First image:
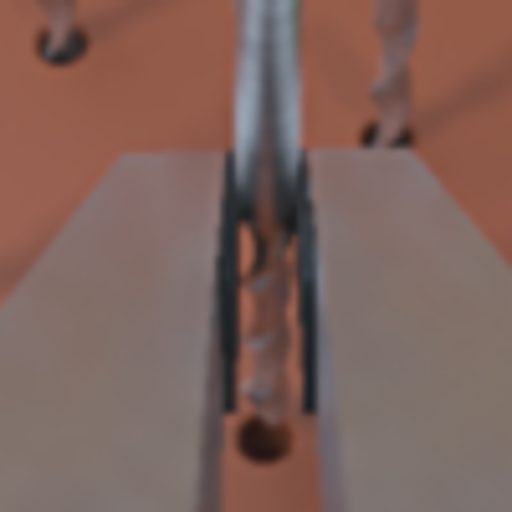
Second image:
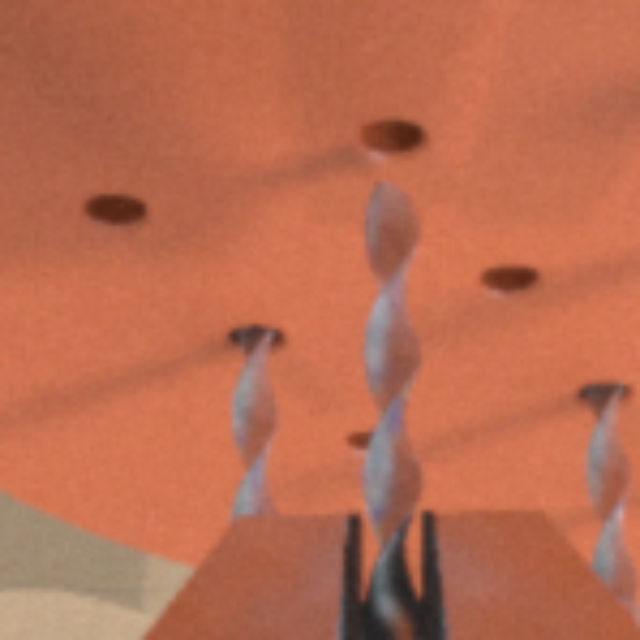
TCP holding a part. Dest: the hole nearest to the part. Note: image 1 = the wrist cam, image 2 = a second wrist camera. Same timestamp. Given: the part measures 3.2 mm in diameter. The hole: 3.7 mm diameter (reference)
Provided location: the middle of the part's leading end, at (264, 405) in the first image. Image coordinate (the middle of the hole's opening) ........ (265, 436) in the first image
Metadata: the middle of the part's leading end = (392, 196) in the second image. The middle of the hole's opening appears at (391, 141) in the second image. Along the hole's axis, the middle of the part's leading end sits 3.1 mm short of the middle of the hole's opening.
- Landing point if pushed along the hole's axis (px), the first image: (264, 427)
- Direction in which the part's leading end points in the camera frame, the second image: [0.00, -0.89, 0.45]
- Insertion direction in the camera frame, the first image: [0.01, 0.54, 0.84]
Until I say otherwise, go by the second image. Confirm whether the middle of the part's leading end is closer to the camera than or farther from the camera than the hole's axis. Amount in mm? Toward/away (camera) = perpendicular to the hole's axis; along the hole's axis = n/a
Farther, 0.6 mm
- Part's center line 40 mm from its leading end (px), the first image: (268, 80)
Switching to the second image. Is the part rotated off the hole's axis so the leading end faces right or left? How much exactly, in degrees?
Right, 1 degree
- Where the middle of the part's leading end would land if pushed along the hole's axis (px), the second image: (391, 147)
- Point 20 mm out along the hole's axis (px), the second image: (397, 469)
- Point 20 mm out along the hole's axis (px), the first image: (261, 276)
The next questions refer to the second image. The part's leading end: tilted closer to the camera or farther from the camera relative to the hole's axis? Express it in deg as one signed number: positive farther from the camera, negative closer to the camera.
5
